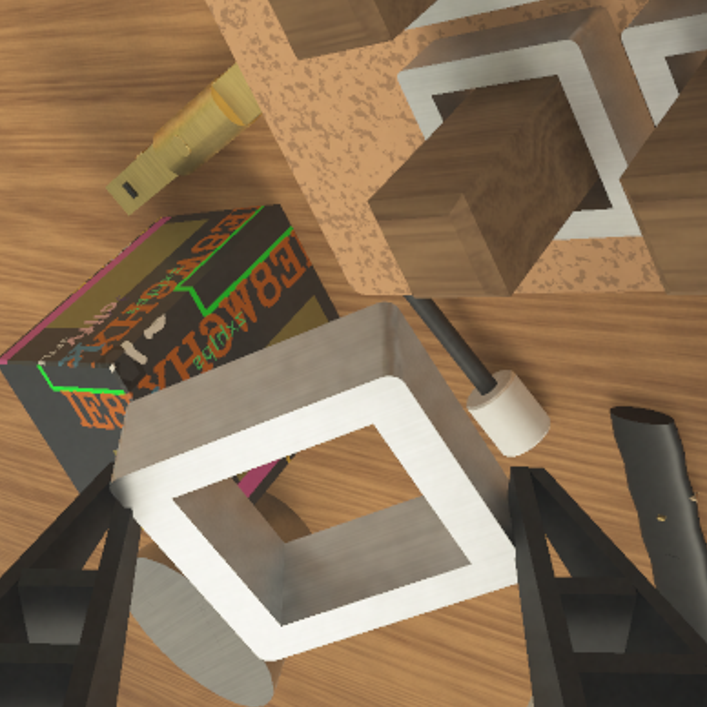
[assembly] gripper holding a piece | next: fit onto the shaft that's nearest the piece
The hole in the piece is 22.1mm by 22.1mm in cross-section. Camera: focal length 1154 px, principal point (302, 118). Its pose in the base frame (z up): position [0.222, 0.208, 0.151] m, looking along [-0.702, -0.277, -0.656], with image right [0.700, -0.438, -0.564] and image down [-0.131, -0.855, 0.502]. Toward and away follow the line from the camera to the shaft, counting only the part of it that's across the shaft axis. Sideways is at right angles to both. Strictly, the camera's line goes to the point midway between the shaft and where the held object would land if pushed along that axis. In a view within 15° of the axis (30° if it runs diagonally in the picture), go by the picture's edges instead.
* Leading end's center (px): (324, 450)
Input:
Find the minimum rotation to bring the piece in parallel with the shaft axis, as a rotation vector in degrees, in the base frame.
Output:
[-11, -32, 0]
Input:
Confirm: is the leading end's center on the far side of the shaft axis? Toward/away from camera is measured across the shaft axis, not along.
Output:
No
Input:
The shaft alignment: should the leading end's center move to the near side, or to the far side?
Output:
Far side
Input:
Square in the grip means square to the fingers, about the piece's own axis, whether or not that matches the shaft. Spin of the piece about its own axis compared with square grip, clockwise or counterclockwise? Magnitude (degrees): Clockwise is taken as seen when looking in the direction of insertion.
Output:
Counterclockwise, 28°
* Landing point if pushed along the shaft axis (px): (476, 260)
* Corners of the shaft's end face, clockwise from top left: (376, 221), (448, 215), (485, 293), (412, 294)
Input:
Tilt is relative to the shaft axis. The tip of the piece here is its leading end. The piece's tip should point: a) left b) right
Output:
b
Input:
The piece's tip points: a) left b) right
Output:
a
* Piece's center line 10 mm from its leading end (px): (324, 526)
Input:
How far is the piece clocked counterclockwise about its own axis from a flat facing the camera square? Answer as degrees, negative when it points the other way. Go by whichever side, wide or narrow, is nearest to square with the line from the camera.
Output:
+28
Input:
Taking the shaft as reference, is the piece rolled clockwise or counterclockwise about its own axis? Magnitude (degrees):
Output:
0°
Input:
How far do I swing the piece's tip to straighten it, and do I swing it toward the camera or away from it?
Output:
21°, toward the camera
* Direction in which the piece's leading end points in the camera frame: [0.02, -0.51, 0.86]
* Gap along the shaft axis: 35.1 mm
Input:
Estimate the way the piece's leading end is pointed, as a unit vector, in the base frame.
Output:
[-0.52, 0.19, -0.83]
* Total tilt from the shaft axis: 34°
